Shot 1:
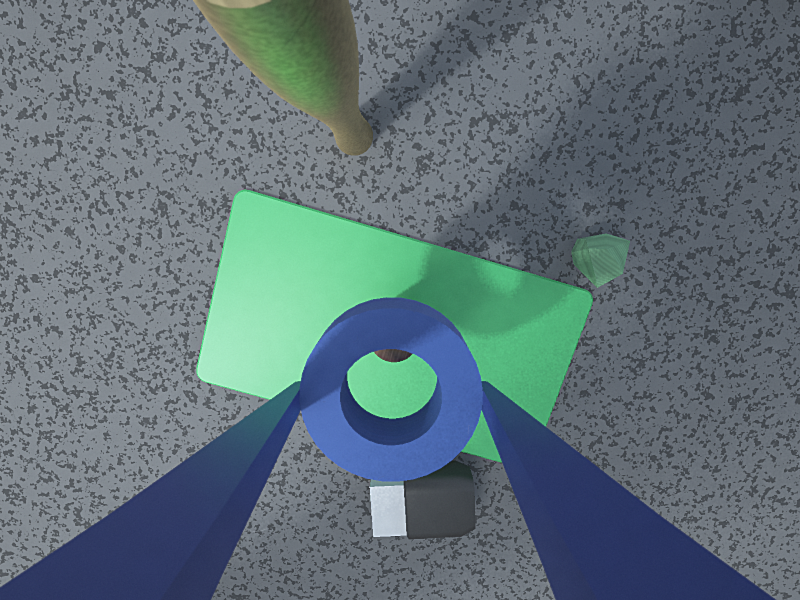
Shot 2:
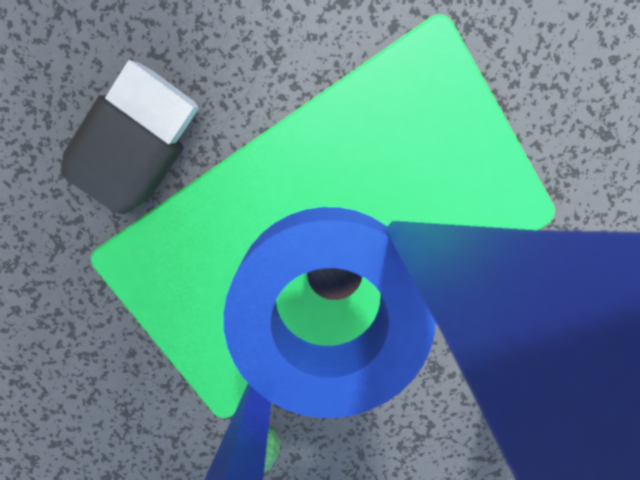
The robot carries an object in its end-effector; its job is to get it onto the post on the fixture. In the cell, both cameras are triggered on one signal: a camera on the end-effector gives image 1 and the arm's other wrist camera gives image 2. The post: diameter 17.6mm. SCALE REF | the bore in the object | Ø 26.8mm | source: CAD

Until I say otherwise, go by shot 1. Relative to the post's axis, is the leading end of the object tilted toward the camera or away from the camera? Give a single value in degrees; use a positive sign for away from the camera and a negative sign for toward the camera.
0

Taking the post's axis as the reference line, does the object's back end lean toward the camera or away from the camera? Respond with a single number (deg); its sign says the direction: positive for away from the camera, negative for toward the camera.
0

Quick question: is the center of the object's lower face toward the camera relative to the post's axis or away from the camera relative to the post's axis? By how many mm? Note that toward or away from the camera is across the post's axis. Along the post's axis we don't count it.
Away, 3.9 mm

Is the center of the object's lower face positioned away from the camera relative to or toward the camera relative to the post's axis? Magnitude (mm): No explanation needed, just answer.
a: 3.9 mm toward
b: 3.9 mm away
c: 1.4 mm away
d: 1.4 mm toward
b
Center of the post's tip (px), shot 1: (394, 338)
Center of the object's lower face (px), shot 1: (392, 376)
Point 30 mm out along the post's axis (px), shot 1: (392, 366)
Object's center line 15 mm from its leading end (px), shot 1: (391, 396)
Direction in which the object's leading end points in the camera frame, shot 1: [0.00, -0.18, 0.98]
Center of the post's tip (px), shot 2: (334, 274)
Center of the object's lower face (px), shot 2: (328, 298)
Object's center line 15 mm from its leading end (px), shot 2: (329, 322)
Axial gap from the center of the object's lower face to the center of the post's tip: 27.7 mm
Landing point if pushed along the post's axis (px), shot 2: (325, 265)
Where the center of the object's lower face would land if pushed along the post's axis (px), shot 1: (393, 349)

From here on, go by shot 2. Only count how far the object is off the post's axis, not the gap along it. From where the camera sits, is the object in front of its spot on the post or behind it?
in front

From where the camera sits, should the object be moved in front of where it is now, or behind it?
behind
